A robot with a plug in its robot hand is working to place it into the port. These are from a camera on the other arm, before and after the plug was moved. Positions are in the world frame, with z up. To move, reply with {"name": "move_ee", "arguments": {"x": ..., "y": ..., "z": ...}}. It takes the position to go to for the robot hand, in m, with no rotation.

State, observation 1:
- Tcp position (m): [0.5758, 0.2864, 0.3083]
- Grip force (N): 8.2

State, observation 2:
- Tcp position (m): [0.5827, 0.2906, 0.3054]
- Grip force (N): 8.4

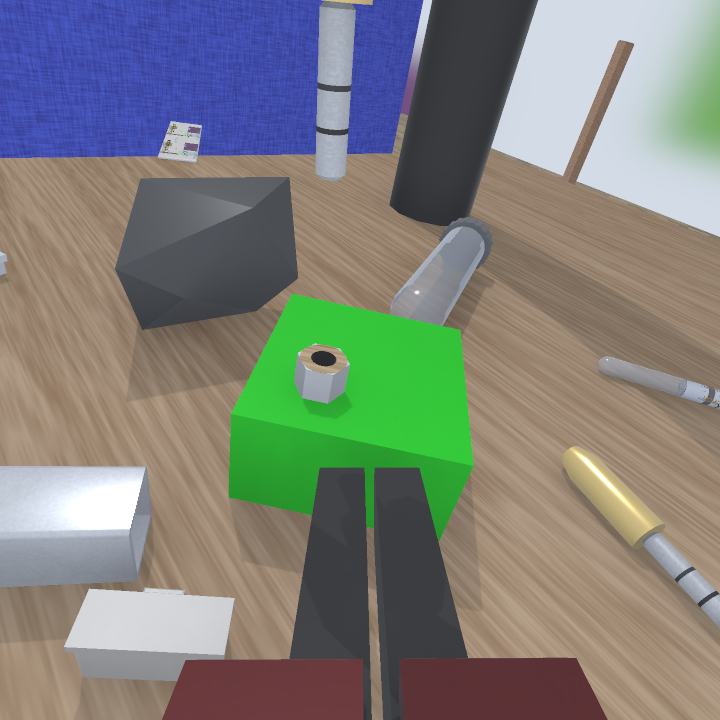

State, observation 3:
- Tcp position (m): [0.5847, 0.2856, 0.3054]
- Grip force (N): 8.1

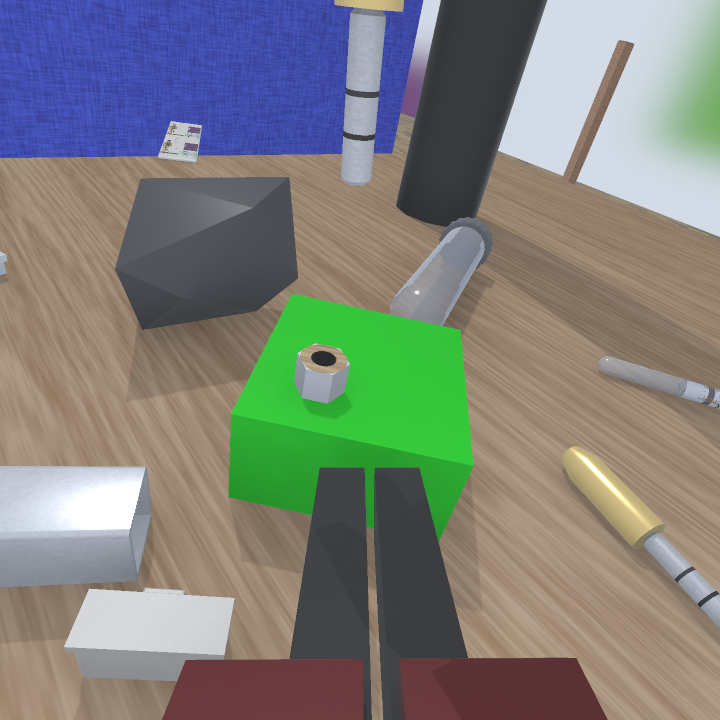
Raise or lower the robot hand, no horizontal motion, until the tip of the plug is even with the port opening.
{"name": "move_ee", "arguments": {"x": 0.5847, "y": 0.2856, "z": 0.2576}}
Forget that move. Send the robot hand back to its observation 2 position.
{"name": "move_ee", "arguments": {"x": 0.5827, "y": 0.2906, "z": 0.3054}}
